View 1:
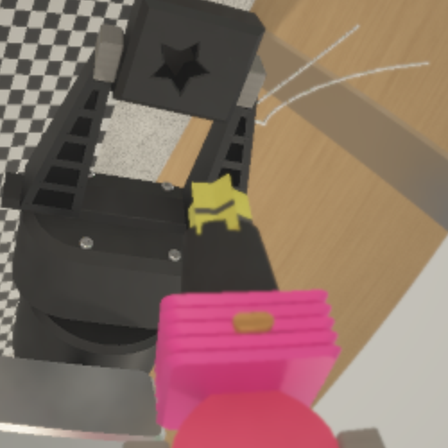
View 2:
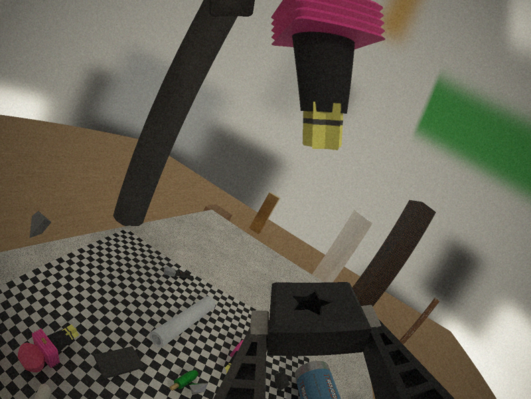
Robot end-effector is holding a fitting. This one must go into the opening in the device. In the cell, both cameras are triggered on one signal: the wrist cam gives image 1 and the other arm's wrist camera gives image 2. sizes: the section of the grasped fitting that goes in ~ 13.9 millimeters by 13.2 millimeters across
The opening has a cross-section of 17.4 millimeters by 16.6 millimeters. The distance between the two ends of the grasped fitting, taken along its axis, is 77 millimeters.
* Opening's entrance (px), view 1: (180, 67)
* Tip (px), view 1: (215, 194)
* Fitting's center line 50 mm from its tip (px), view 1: (243, 396)
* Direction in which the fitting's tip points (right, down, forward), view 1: [0.01, -0.67, 0.74]
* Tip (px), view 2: (323, 147)
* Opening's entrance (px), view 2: (310, 301)
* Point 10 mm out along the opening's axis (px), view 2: (312, 282)
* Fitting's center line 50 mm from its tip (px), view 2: (323, 7)
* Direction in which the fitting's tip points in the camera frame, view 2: [0.01, 0.92, 0.39]
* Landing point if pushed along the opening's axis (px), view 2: (311, 305)
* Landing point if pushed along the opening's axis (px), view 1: (178, 74)

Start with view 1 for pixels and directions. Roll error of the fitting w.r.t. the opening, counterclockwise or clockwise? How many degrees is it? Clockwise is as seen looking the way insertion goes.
Counterclockwise, 16°

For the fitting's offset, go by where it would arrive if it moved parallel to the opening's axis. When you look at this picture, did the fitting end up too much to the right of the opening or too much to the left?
left

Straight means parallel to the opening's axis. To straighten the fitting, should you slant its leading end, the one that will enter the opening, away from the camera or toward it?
away

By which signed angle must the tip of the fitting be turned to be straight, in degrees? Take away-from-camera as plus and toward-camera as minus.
+8°

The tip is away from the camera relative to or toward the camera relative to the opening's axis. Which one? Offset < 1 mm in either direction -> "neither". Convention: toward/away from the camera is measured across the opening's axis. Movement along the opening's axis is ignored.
Away

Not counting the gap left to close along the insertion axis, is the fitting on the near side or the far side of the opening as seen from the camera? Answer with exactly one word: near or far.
far

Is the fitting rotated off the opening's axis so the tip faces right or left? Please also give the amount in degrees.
Right, 6°

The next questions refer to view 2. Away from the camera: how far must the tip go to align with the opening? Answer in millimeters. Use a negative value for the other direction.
2.3
